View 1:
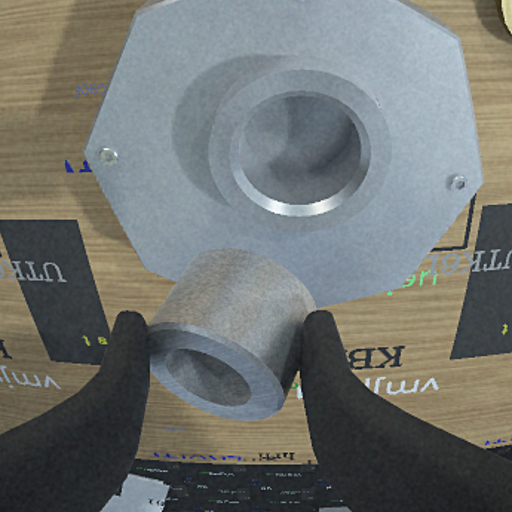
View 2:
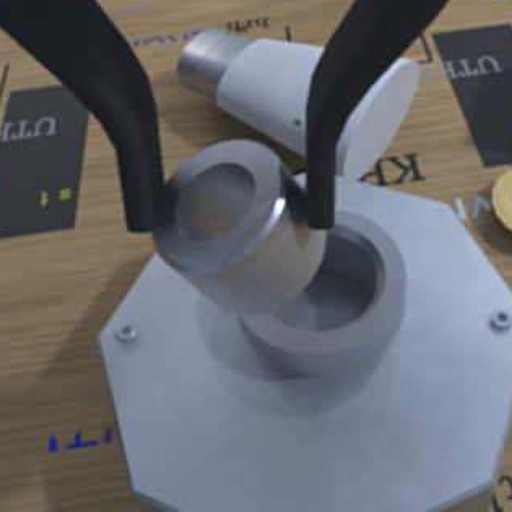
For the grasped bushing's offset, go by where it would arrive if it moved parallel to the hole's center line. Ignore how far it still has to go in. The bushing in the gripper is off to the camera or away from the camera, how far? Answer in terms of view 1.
Away from the camera, 14.7 mm.
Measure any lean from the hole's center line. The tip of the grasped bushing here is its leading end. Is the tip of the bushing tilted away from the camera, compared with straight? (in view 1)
No
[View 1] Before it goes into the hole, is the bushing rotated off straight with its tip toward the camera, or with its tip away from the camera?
It's rotated with its tip toward the camera.
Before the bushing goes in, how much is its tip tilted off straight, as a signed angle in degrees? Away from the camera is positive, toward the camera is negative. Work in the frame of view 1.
-6°
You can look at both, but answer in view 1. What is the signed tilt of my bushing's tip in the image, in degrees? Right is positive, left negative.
19°
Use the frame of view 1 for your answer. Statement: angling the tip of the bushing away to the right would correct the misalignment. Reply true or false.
false
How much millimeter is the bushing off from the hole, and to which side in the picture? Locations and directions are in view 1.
10.0 mm to the left
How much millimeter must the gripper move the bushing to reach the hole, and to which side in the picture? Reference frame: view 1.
10.0 mm to the right
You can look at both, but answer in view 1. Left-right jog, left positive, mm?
-10.0 mm
